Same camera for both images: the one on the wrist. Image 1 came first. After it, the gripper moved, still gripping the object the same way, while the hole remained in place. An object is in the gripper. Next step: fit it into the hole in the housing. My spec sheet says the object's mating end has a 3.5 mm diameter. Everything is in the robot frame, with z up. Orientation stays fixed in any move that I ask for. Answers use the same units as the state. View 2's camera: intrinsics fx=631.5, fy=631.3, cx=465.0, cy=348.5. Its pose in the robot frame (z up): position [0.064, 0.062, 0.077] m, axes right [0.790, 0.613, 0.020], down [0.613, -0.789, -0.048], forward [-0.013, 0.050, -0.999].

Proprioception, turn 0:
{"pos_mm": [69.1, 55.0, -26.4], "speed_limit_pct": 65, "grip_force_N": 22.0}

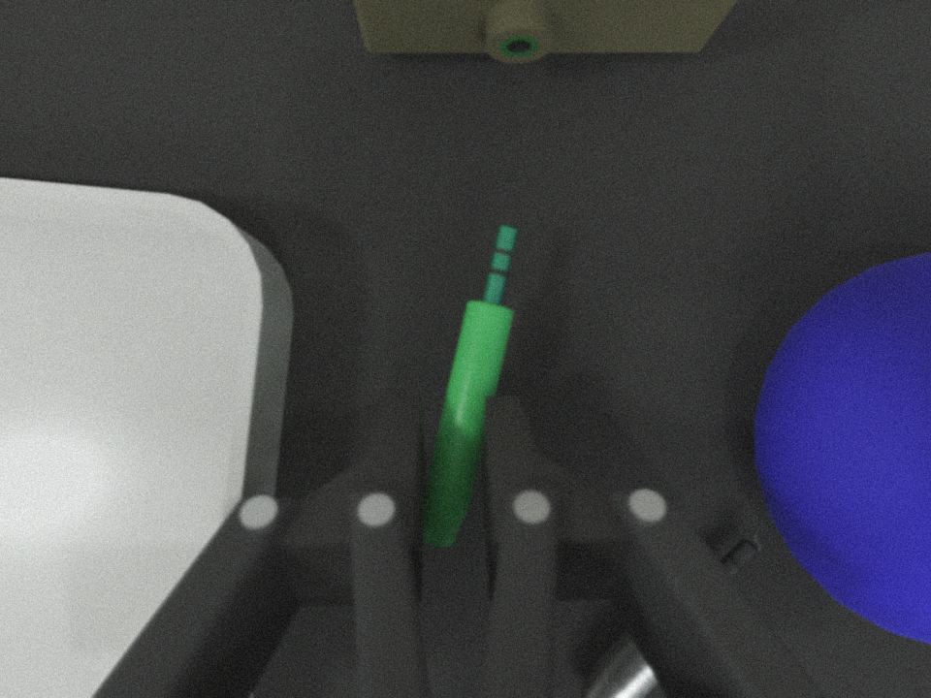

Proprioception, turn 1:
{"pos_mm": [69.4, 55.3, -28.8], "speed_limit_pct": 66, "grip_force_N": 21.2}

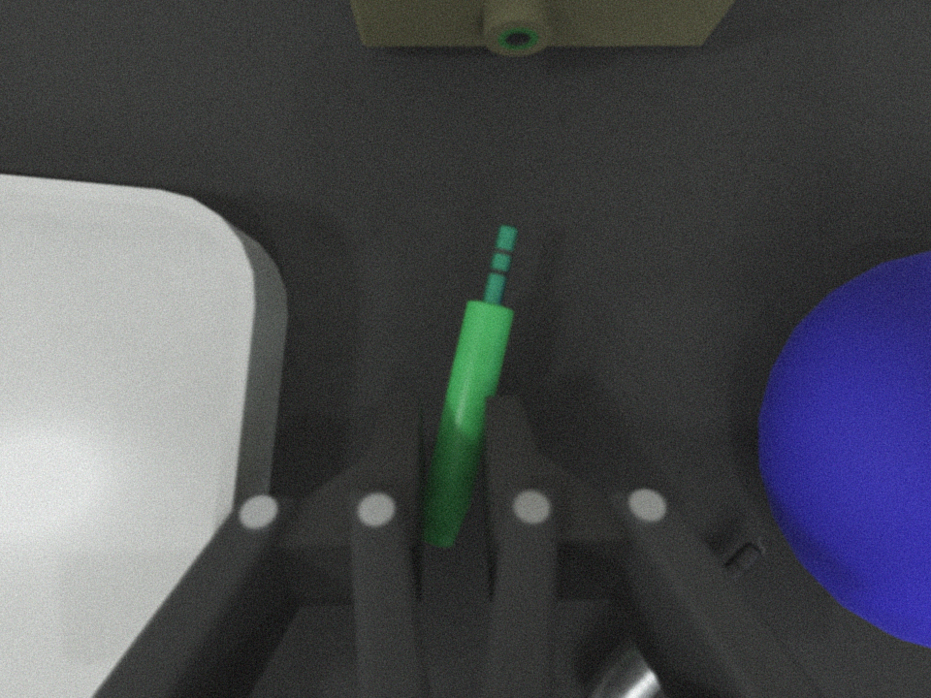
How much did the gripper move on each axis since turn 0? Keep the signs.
[0.3, 0.3, -2.4]
